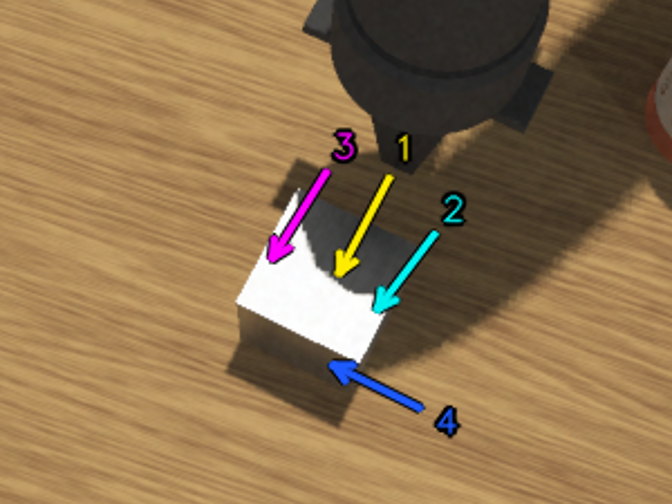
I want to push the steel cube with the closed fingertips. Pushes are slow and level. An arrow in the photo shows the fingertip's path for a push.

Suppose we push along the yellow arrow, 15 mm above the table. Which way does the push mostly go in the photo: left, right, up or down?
down

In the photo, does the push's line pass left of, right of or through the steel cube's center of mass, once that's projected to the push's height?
Through it

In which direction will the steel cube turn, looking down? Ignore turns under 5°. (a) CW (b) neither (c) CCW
b
